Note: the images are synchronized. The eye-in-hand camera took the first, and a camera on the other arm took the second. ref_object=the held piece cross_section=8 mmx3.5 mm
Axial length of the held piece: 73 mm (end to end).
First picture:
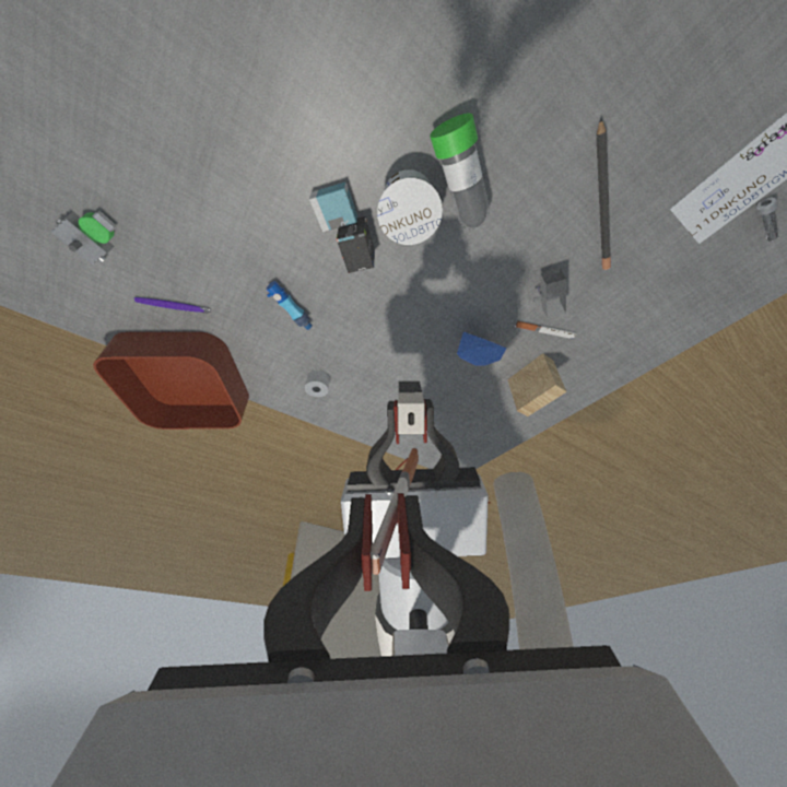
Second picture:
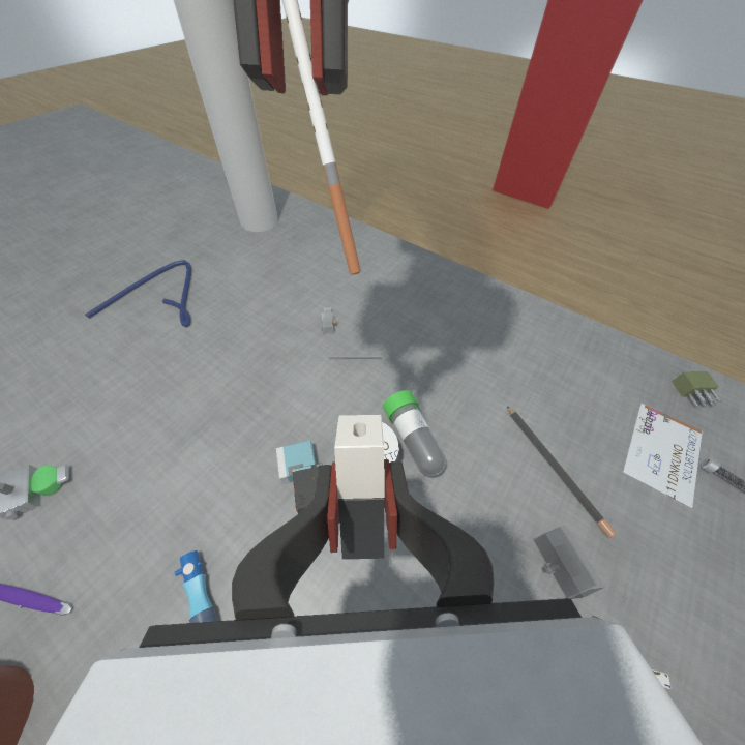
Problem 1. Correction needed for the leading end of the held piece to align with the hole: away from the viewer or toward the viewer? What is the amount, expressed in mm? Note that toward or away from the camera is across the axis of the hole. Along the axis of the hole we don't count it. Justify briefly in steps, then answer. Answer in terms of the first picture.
The first picture: tip at (415, 454), hole at (411, 418)
The second picture: tip at (355, 273), hole at (359, 429)
Let g be the gap along the axis, d the offset away from the first picture's camera, and s the offset to the right in the first picture
s ≈ 0.4 mm
In the first picture it looks 17.5 mm out along the axis: 0.37 g + 0.93 d = 17.5
In the second picture it looks 46.1 mm out along the axis: 0.85 g - 0.53 d + 0.02 s = 46.1
Solving: g = 52.8 mm, d = -2.2 mm
Final answer: Away, 2.2 mm

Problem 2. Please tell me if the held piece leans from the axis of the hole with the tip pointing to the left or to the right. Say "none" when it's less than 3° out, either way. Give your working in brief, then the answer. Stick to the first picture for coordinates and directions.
Tip at (415, 454)
50 mm back along its center line: (391, 518)
If it were straight, that would be at (420, 520)
The difference has a component of 29.4 px to the left
At about 2.82 px/mm, that's 29.4 / 2.82 = 10.4 mm
Its rear end leans asin(10.4 / 50) = 12° that way, so its tip points to the right
Final answer: Right

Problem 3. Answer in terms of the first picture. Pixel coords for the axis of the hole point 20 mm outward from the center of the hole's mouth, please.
(412, 431)

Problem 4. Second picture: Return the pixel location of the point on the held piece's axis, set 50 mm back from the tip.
(305, 66)

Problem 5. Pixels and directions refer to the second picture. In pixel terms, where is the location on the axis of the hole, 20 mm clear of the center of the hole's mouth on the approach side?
(357, 377)

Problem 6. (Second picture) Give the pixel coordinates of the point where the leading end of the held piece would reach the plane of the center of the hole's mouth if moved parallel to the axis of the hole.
(360, 426)

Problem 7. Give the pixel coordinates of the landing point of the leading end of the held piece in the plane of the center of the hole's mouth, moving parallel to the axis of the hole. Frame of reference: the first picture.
(411, 415)

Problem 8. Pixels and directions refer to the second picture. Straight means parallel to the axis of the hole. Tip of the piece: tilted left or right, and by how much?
Right by 12°
